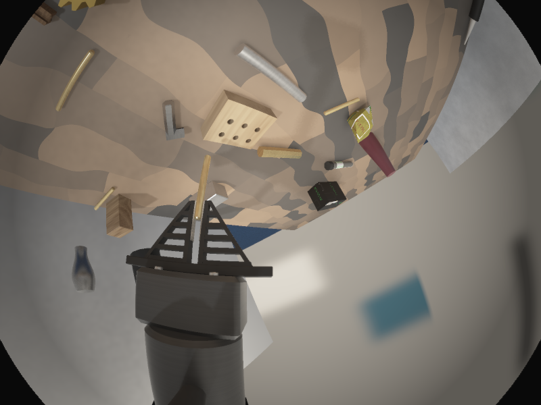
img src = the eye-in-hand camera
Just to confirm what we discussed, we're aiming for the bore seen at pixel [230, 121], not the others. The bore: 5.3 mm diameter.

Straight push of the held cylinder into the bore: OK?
Not yet. Tilt the held cylinder's back end 22° right, pivoting on its tip. Shift the held cylinder 25.5 mm right and 6.6 mm towards the camera. Then push it straight in.
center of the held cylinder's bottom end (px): (208, 156)
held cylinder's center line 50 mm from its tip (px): (197, 218)
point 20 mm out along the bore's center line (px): (237, 138)
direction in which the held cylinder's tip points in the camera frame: [-0.01, -0.92, 0.40]
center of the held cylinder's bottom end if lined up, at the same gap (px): (237, 139)
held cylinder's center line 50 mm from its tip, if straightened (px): (225, 213)
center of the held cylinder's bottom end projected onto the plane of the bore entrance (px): (203, 137)
